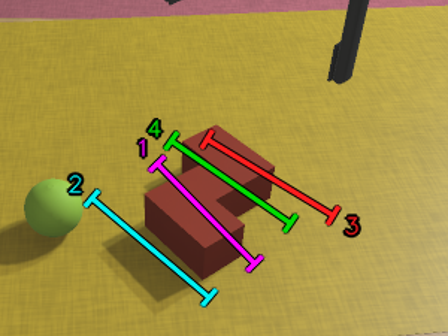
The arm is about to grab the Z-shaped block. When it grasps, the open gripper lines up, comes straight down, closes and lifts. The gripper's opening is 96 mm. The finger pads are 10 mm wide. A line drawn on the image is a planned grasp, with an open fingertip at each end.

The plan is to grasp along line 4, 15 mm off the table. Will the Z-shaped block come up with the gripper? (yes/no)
yes
